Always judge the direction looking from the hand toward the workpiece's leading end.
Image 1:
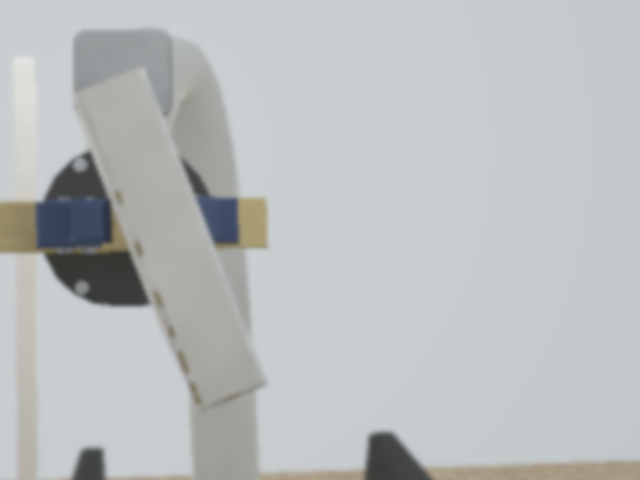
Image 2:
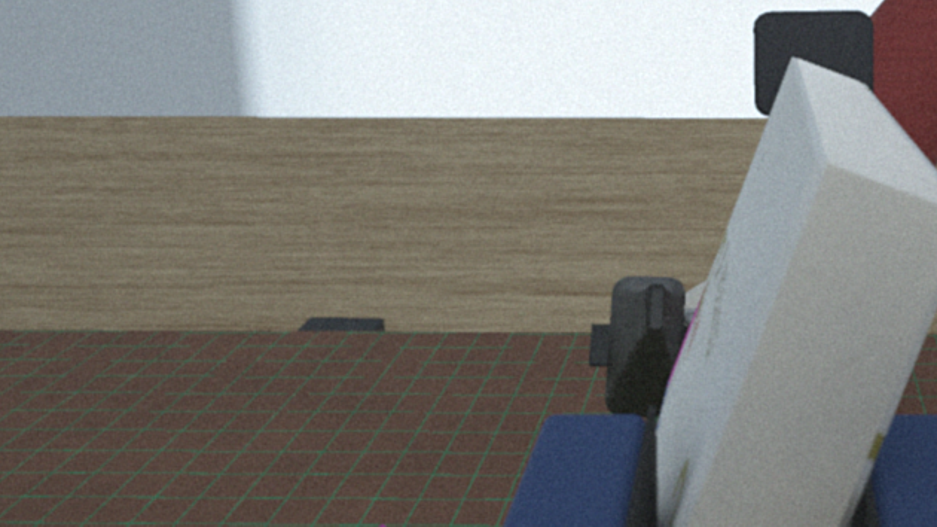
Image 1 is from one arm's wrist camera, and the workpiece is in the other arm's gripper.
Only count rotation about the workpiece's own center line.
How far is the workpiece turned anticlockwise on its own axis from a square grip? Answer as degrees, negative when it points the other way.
-21
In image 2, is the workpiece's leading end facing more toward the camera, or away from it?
away
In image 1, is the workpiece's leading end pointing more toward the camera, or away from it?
toward
